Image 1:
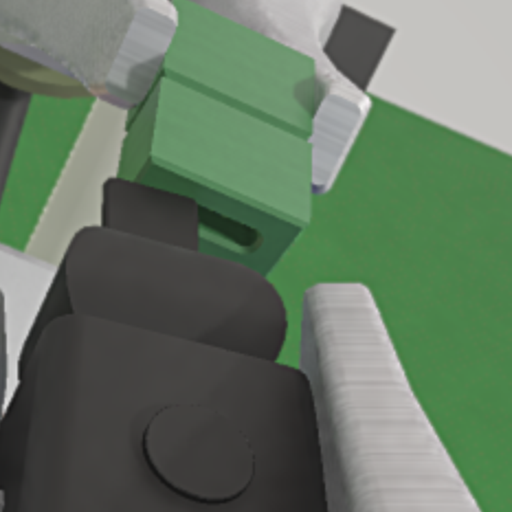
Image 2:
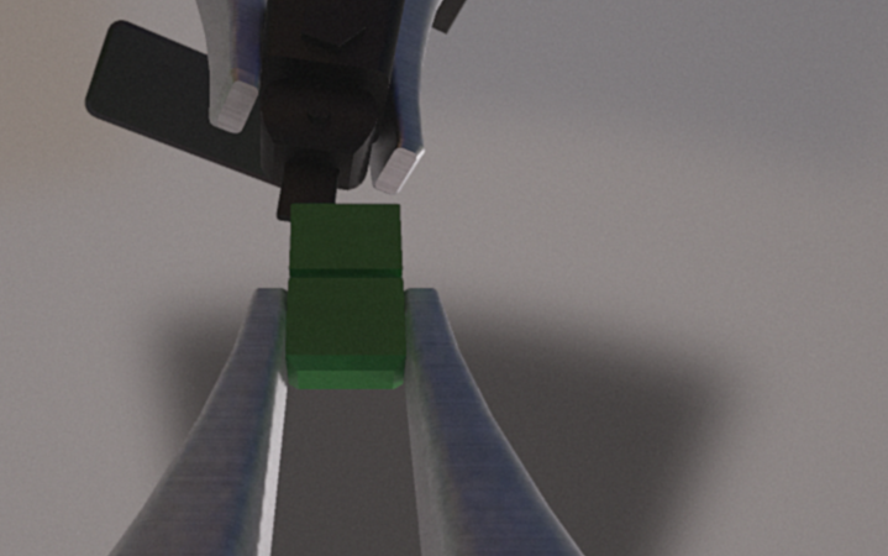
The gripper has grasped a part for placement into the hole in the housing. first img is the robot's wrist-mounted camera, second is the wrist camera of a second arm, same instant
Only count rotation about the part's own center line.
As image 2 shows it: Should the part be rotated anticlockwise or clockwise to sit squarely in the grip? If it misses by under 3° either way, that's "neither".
clockwise
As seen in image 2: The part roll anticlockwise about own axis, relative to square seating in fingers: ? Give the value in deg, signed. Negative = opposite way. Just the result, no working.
+20.2
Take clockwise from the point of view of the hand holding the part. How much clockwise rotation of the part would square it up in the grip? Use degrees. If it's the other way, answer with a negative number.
-20.2
